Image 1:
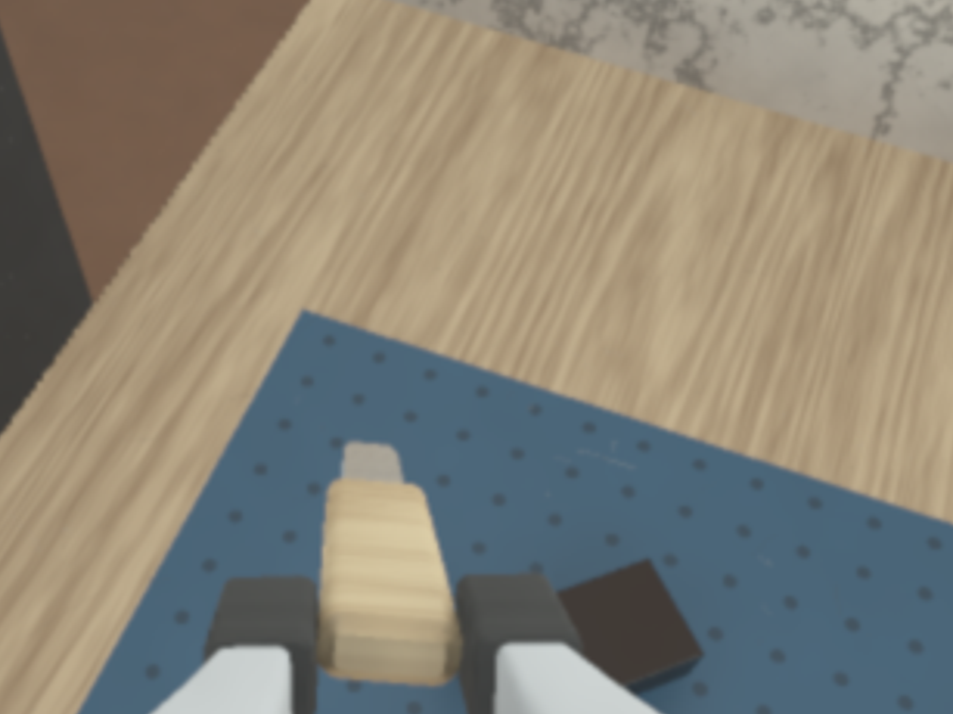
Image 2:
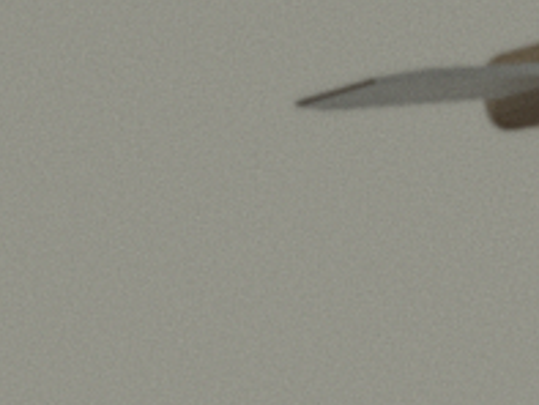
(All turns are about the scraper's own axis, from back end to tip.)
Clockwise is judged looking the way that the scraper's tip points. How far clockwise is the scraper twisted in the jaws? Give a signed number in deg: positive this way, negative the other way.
6.0
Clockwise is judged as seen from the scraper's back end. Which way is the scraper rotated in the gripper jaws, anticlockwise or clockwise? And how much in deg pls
clockwise, 6.0 deg
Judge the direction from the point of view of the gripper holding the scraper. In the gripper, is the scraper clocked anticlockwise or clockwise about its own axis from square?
clockwise
